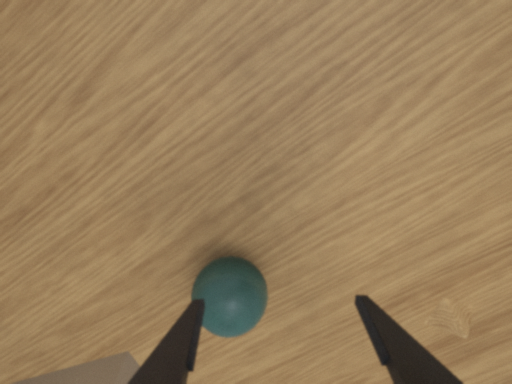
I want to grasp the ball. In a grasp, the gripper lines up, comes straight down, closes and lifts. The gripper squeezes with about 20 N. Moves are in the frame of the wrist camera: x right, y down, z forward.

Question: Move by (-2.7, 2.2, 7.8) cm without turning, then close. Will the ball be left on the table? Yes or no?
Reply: No

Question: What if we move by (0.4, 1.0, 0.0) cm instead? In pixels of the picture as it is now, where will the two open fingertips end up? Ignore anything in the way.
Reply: (214, 327) and (363, 323)

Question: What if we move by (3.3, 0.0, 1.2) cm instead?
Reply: (286, 292) and (421, 288)

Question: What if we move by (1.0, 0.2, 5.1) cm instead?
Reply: (239, 271) and (342, 268)

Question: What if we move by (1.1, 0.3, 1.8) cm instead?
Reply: (236, 295) and (365, 291)
